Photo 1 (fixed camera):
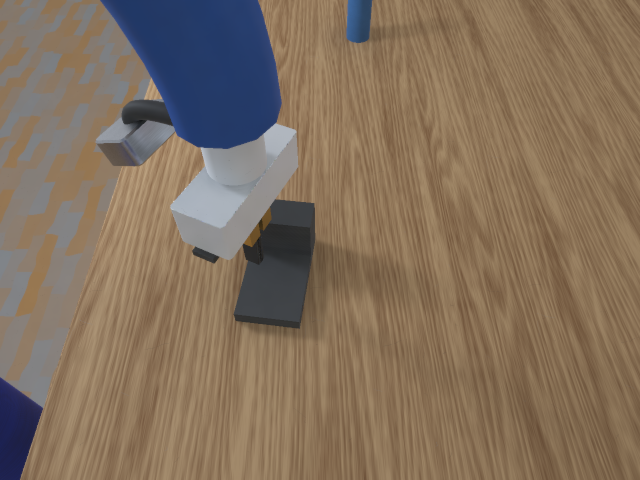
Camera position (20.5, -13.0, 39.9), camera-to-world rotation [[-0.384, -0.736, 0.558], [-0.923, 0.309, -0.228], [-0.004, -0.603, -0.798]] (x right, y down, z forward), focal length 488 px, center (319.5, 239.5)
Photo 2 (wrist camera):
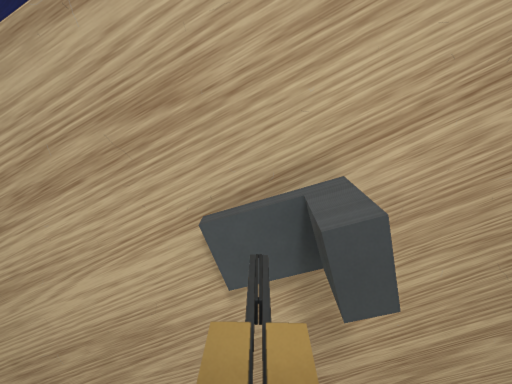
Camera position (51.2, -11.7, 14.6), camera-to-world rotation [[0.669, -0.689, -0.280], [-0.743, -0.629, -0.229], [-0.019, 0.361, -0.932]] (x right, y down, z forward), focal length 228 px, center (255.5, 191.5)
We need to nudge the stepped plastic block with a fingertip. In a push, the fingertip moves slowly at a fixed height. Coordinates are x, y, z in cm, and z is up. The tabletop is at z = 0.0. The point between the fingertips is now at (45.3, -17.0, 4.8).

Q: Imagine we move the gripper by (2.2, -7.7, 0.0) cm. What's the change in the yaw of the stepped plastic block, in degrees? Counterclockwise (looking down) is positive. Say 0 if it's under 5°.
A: 22

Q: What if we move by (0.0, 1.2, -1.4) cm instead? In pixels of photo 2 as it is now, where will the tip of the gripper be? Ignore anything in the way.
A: (243, 236)

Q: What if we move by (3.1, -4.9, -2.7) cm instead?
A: (347, 250)

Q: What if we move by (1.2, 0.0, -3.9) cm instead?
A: (270, 215)

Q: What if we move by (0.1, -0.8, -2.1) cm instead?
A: (268, 248)

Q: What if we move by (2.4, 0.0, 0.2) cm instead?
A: (292, 238)

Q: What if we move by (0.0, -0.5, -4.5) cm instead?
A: (264, 227)
